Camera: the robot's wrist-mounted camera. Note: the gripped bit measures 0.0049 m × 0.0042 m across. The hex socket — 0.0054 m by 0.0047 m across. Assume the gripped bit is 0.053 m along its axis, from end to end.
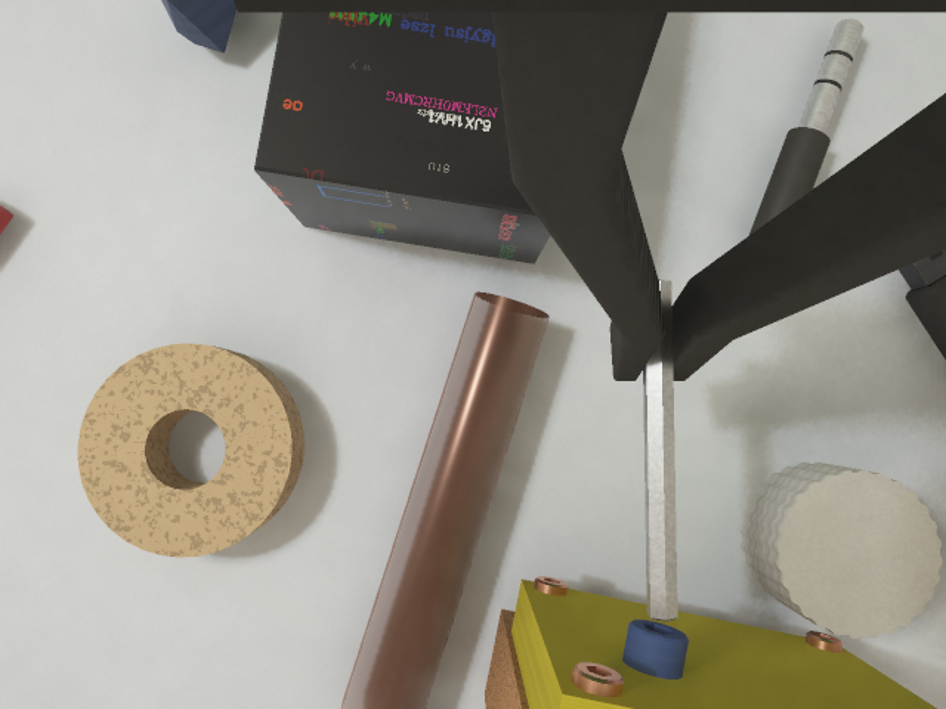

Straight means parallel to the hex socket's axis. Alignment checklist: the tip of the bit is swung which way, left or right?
right
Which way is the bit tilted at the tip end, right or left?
Right
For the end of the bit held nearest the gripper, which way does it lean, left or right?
left
